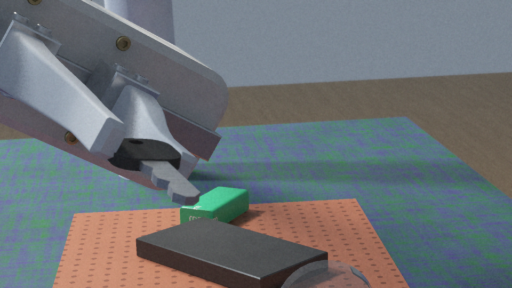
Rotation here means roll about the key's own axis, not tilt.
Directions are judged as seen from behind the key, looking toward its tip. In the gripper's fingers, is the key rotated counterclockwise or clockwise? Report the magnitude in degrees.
23° clockwise
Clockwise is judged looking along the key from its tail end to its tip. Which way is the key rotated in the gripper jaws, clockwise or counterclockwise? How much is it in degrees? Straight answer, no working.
23° clockwise
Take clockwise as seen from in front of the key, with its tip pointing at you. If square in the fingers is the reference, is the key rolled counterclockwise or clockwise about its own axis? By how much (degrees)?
23° counterclockwise
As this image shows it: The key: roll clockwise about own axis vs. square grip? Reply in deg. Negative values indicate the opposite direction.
-23
